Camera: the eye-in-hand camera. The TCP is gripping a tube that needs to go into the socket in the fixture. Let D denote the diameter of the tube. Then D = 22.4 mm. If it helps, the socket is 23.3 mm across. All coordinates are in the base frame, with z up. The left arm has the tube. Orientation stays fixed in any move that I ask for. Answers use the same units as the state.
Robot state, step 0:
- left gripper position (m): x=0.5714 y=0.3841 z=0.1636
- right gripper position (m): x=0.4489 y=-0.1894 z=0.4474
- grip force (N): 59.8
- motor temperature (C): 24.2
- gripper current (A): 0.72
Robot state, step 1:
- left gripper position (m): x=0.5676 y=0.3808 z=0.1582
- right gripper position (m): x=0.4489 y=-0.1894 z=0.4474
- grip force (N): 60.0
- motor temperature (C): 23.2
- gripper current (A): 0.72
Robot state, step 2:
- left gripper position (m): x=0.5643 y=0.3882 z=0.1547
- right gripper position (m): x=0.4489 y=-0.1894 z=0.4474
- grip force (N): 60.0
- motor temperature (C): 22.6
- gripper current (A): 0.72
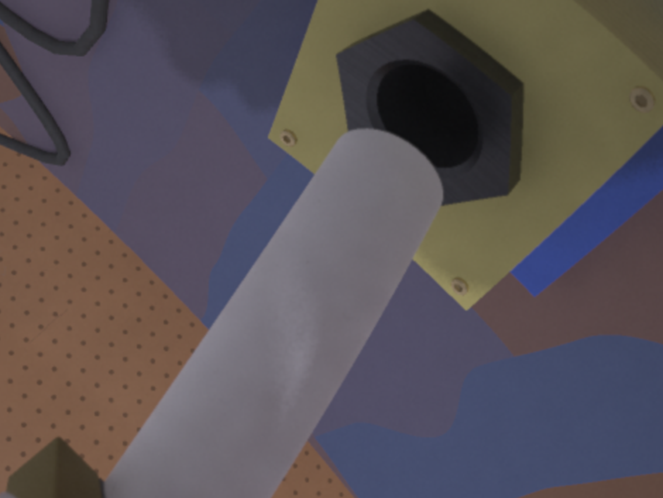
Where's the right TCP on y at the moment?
-0.1894
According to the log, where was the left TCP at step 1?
x=0.5676 y=0.3808 z=0.1582
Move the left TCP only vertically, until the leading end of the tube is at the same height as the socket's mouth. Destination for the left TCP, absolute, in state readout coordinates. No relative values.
x=0.5643 y=0.3882 z=0.1366
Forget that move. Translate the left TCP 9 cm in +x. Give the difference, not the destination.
x=0.0900 y=0.0000 z=0.0000
